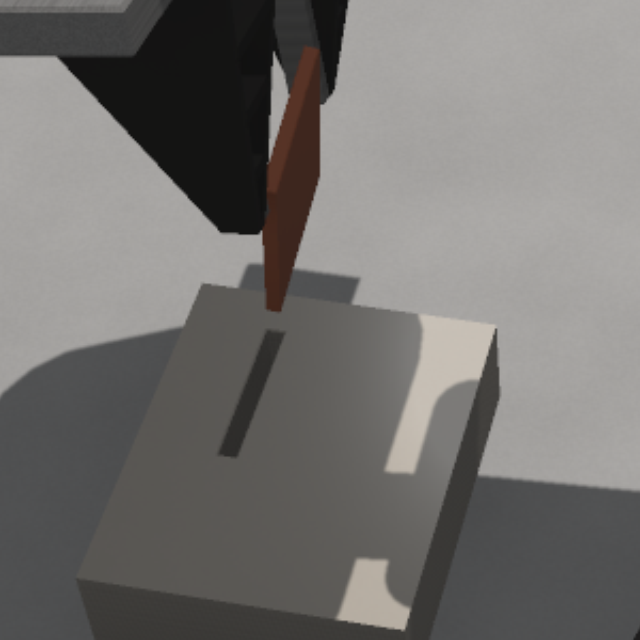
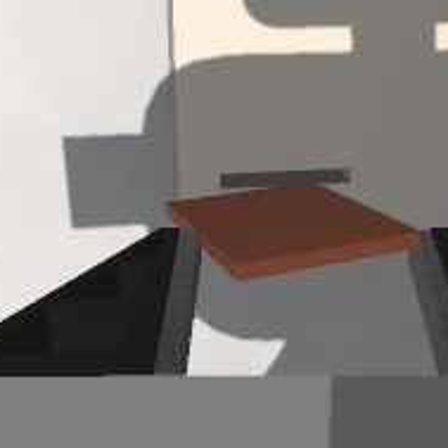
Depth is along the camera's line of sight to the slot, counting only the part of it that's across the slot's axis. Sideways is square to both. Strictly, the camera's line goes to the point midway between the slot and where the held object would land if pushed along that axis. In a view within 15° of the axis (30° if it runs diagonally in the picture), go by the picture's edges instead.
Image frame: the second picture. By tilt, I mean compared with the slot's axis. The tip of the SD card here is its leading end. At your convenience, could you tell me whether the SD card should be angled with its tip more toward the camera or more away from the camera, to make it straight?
Toward
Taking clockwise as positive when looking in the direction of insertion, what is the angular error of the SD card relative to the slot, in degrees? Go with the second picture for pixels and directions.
-1.6°
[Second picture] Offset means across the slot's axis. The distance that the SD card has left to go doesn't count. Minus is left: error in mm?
-8 mm
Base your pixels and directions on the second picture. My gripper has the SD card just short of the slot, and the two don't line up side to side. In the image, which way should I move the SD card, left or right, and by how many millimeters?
Right, 8 mm
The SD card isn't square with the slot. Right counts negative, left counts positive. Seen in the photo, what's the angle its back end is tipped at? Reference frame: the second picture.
-13.9°
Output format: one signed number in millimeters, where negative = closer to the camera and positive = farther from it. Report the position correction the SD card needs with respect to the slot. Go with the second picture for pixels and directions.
10
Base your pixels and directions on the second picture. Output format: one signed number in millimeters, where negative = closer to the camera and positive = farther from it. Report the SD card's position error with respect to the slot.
-10
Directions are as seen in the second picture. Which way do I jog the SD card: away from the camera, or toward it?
away
